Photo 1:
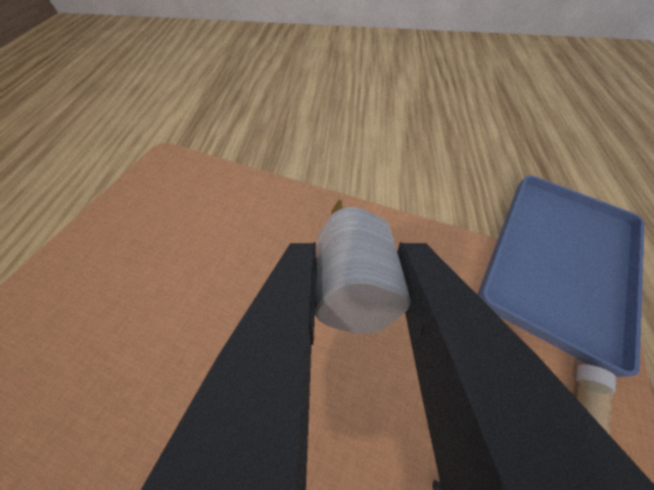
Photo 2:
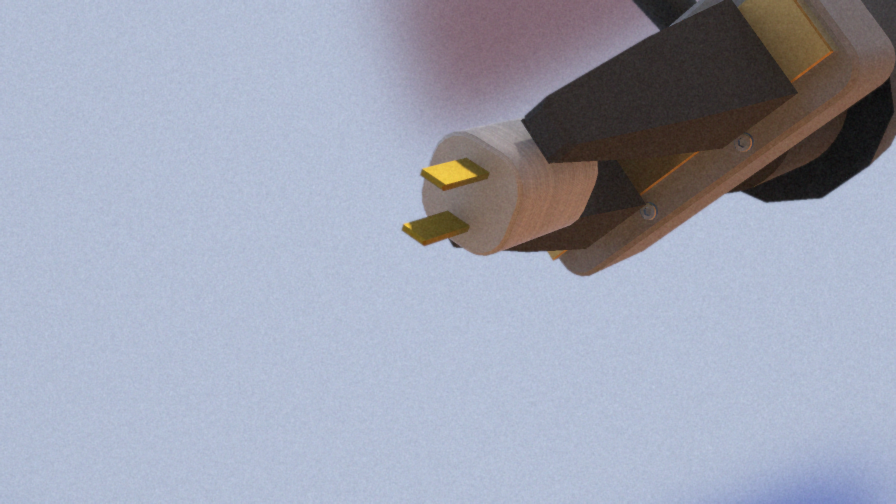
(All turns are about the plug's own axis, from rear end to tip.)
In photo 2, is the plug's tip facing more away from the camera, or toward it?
Toward
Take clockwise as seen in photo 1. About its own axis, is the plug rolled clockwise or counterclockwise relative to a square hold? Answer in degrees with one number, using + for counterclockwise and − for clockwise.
-27
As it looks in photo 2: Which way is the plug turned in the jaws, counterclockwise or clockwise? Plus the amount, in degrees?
Counterclockwise, 27°
